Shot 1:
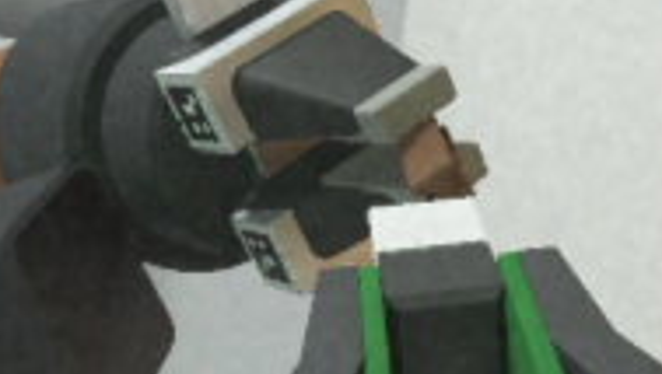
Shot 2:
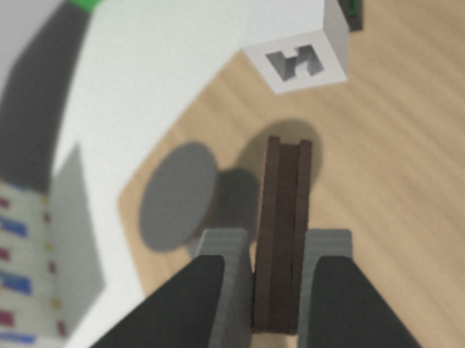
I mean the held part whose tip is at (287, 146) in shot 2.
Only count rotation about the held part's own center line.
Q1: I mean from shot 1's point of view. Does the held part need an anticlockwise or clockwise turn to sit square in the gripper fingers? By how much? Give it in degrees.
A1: 14° clockwise
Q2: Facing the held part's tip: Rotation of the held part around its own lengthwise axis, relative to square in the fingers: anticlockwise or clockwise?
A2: anticlockwise
